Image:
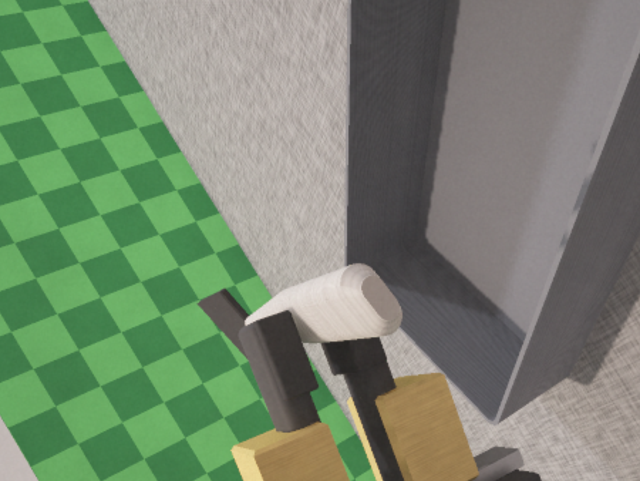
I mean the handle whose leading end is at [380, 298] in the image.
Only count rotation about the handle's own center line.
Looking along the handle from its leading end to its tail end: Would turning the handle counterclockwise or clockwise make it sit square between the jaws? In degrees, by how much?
Clockwise, 21°

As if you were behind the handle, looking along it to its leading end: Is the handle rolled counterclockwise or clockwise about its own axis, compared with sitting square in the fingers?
Clockwise

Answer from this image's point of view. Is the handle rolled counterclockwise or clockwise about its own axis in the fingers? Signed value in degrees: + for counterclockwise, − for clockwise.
21

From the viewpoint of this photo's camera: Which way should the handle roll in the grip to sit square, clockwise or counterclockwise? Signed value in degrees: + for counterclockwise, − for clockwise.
-21
